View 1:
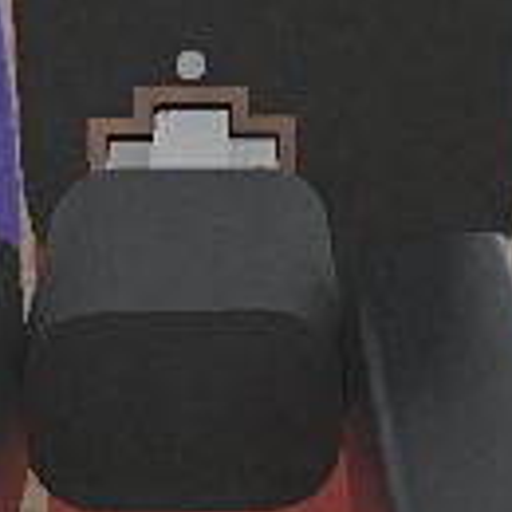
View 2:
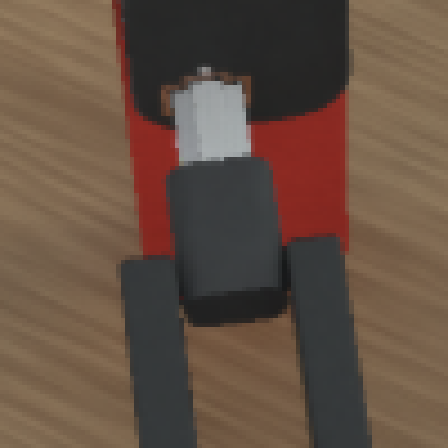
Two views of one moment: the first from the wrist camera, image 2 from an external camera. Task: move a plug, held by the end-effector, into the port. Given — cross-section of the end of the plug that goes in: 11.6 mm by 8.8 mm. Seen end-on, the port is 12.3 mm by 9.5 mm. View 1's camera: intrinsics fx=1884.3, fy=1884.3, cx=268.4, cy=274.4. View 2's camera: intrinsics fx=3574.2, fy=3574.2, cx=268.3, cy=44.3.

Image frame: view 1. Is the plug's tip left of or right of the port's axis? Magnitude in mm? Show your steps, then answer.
Tip at [193, 184], port at [193, 181]
Gap along the axis ≈ 0.2 mm
Pushed straight in, it lands at [194, 183]
Its miss has a component of 0.9 px right
Scale that way ≈ 13.97 px/mm
Offset = 0.9 / 13.97 = 0.1 mm
=> Right, 0.1 mm
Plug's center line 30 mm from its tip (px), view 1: [186, 345]
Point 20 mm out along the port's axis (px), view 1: [187, 280]
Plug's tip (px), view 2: [207, 97]
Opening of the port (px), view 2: [206, 95]
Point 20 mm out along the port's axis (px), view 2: [220, 201]
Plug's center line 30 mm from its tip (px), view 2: [229, 256]
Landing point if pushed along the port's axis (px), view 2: [207, 96]
